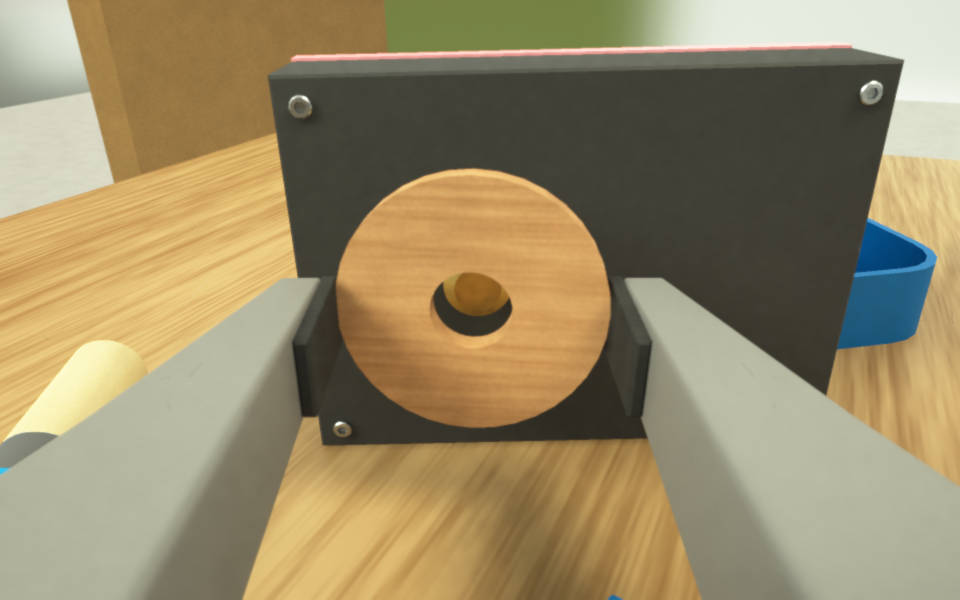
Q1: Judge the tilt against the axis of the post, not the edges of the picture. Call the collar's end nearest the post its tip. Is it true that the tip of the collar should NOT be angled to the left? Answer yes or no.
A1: no

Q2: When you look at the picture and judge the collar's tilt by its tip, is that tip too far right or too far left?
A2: The tip is too far right.

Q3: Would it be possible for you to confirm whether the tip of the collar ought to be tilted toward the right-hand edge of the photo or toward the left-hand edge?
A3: It ought to be tilted toward the left-hand edge.

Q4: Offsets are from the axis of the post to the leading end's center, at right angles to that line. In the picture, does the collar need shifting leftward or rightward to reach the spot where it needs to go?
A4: It needs shifting rightward.

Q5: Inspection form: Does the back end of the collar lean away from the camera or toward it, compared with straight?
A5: The back end leans 2° toward the camera.

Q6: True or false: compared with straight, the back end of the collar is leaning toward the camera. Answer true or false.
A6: true
